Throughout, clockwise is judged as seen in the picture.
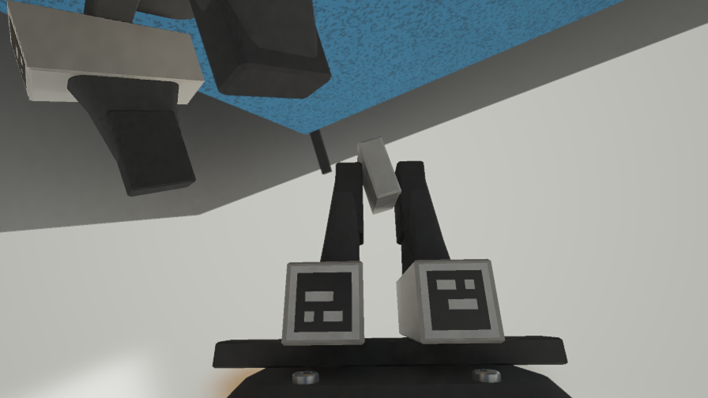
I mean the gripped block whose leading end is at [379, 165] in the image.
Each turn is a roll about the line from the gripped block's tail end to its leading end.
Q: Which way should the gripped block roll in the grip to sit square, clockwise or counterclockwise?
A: clockwise
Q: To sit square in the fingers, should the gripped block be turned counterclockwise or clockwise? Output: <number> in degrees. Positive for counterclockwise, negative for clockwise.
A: -17
